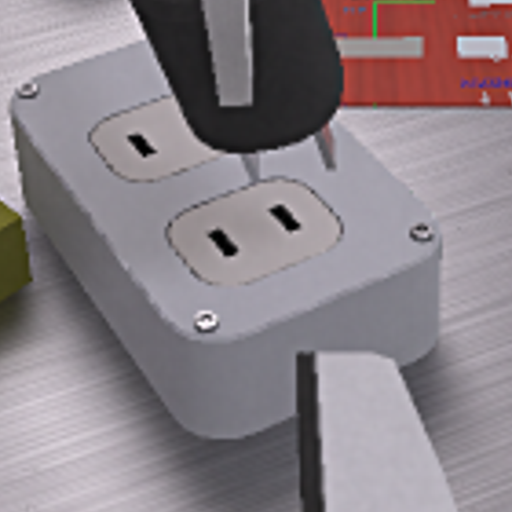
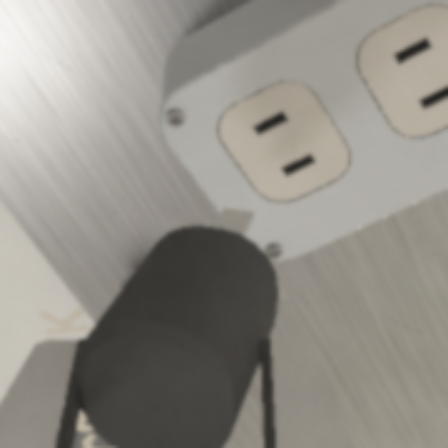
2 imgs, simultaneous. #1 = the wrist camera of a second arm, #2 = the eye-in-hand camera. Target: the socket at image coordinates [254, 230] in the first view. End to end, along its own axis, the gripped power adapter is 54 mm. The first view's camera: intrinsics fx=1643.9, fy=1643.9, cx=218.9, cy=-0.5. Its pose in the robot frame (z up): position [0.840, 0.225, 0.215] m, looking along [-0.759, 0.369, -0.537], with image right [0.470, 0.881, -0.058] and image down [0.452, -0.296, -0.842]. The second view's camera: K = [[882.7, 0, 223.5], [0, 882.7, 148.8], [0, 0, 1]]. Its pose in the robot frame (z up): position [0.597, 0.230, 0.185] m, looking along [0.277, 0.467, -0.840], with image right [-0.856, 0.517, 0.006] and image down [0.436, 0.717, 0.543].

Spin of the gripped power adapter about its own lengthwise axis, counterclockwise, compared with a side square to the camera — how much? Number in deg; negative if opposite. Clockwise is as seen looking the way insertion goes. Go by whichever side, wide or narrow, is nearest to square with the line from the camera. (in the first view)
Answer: -16

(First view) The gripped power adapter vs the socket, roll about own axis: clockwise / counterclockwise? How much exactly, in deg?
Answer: Clockwise, 30 degrees

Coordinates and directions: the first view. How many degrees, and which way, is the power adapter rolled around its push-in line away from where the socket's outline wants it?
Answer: 30° clockwise.

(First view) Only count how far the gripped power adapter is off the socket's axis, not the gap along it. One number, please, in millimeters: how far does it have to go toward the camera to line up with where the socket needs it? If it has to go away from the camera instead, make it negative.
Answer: -10.9 mm

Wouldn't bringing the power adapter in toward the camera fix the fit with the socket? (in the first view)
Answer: No

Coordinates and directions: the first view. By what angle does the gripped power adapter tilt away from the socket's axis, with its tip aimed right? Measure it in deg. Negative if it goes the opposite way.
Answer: 12

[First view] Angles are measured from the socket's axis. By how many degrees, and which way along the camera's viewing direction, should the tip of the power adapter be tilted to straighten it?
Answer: 15° toward the camera

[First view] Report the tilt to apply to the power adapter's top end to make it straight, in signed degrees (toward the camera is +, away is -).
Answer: -15°
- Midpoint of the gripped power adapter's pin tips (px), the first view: (293, 162)
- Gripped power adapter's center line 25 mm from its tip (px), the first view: (256, 68)
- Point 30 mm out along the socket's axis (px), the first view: (246, 94)
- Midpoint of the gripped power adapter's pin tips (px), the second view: (238, 240)
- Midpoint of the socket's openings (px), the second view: (284, 144)
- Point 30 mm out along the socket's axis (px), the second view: (294, 229)
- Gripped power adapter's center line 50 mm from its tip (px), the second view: (157, 387)
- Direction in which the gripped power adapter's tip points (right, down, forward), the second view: [0.26, -0.35, 0.90]
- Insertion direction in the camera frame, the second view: [-0.01, -0.54, 0.84]
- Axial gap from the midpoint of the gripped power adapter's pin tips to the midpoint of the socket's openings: 2.36 cm
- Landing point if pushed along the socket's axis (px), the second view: (236, 174)
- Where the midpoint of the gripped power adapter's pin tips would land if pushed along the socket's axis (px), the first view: (298, 269)
